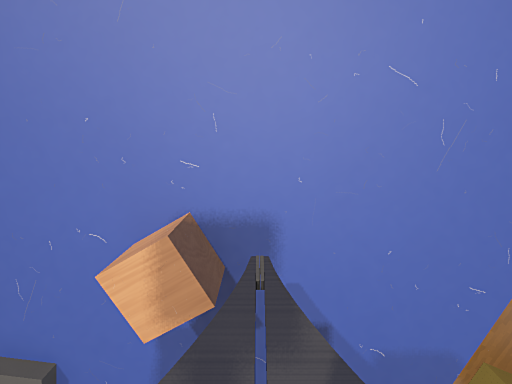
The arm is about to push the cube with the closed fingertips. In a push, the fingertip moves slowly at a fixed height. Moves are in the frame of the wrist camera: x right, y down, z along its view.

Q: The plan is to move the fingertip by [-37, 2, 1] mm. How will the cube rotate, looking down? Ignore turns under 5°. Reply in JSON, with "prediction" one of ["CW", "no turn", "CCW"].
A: {"prediction": "CCW"}

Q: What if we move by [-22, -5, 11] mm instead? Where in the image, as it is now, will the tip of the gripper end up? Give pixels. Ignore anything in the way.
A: [215, 244]
